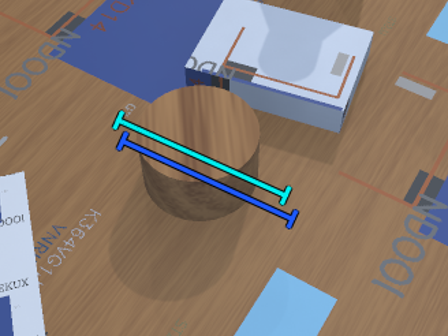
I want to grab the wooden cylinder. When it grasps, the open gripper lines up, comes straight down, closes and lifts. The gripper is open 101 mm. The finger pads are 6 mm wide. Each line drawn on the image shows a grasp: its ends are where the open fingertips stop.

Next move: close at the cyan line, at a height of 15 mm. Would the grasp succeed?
Yes.
